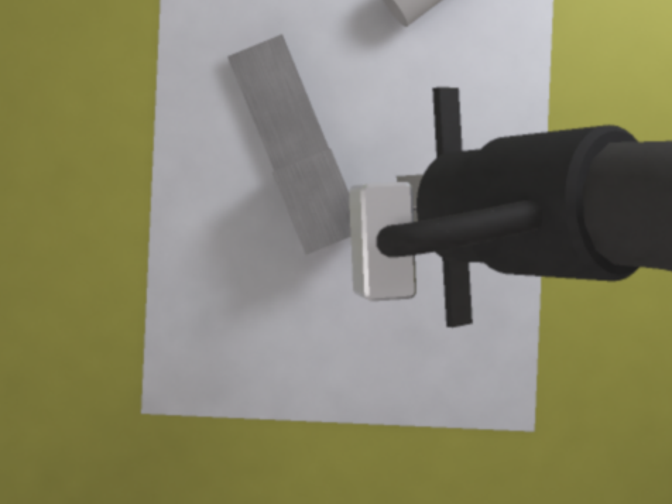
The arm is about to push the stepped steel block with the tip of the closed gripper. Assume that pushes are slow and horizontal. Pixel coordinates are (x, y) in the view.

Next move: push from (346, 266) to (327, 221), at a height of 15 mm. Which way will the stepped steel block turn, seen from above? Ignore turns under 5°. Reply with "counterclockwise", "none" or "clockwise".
none
